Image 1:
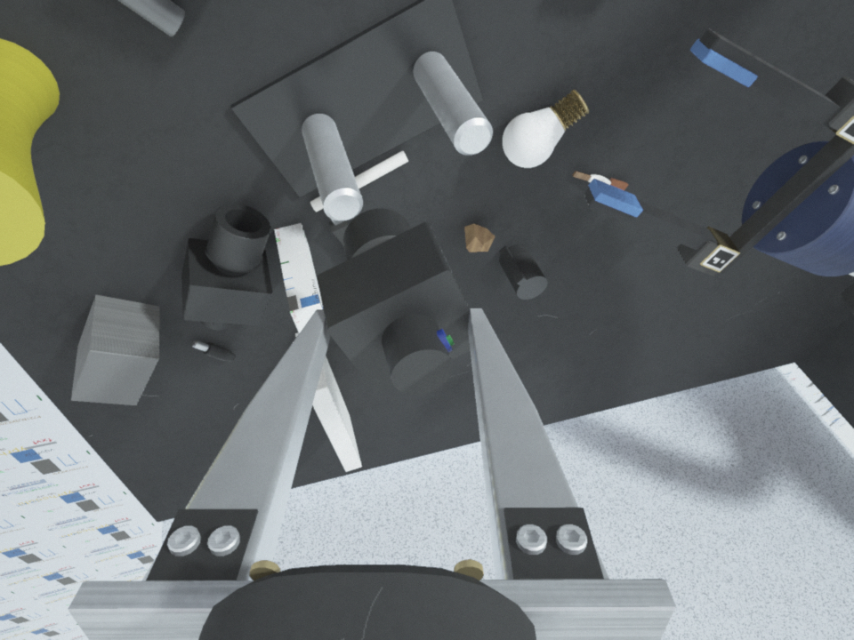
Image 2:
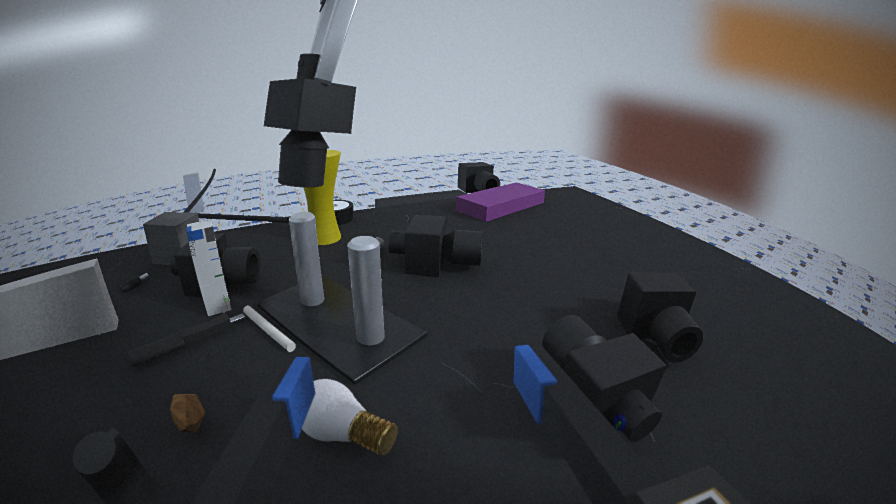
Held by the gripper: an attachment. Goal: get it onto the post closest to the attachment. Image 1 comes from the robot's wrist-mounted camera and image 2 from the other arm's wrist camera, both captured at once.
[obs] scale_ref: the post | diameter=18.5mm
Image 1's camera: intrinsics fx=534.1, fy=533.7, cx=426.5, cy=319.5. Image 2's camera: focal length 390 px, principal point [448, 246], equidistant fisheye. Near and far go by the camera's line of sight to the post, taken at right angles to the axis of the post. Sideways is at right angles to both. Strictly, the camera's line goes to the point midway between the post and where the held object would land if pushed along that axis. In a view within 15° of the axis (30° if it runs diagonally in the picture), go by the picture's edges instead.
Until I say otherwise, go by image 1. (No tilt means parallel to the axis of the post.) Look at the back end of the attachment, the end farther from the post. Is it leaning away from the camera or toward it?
Toward it
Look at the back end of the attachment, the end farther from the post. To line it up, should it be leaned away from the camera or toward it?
Away
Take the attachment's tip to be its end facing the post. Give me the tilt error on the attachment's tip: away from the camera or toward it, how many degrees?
Away from the camera, 10°
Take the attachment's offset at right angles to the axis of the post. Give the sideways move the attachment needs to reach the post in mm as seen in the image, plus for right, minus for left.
-9.7 mm
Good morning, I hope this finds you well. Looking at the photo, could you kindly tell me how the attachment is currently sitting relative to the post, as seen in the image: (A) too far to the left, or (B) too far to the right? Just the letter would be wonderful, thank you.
B
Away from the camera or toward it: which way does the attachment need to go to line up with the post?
toward
